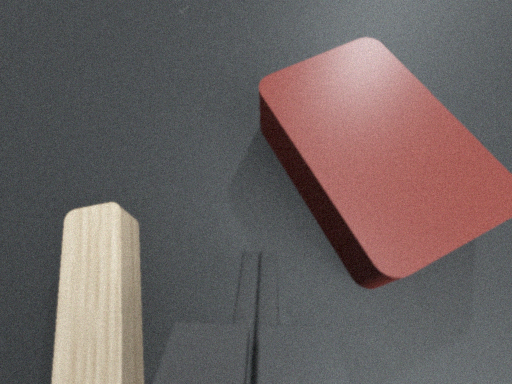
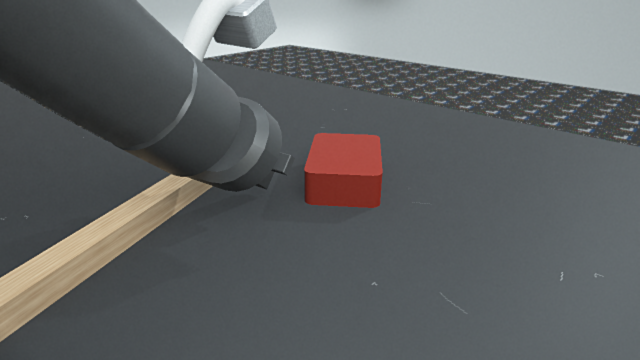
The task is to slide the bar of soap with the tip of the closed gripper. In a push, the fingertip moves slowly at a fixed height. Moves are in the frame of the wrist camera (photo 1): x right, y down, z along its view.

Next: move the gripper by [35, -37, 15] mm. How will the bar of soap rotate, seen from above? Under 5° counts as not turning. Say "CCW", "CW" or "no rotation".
no rotation

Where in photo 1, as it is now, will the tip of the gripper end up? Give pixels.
[354, 166]
